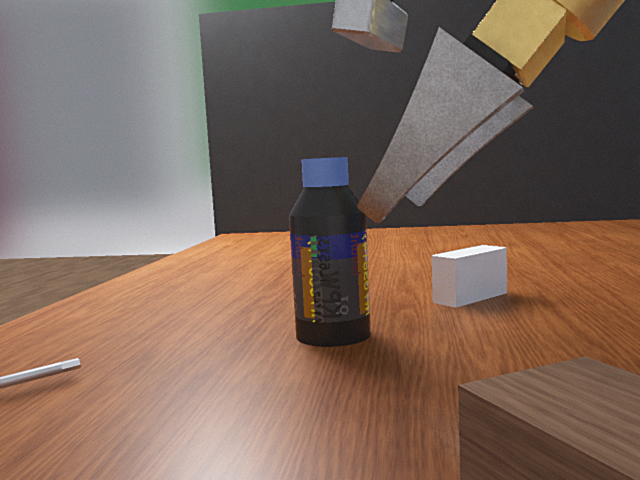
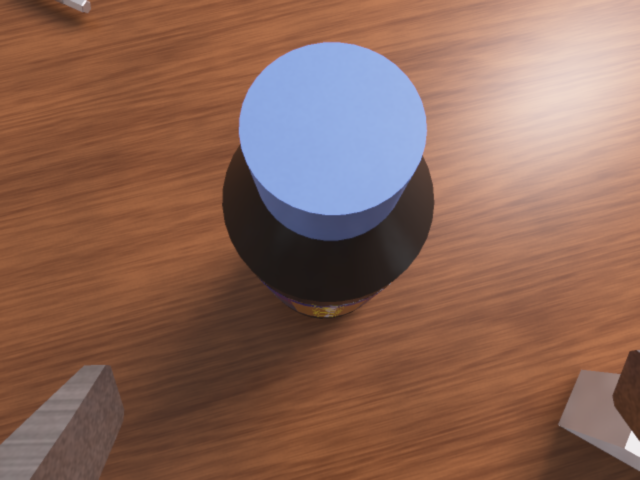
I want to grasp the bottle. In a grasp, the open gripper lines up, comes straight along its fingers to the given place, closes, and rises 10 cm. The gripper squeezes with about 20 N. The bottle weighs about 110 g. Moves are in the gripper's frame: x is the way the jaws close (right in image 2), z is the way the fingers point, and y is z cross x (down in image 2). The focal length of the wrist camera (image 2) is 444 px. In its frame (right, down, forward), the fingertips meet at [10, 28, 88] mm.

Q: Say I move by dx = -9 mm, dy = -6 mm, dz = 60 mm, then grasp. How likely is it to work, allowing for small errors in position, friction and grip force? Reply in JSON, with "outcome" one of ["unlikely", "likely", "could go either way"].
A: {"outcome": "likely"}

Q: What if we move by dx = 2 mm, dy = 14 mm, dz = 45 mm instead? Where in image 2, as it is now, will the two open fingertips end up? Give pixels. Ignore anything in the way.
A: [190, 308] and [519, 299]

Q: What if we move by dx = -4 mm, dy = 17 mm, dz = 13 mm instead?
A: [135, 400] and [550, 388]
